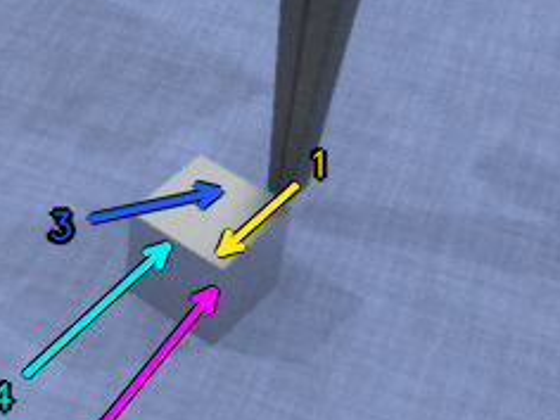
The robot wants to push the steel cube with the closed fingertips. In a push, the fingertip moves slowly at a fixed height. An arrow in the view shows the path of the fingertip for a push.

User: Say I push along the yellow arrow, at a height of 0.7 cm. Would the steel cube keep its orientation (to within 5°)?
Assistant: Yes.
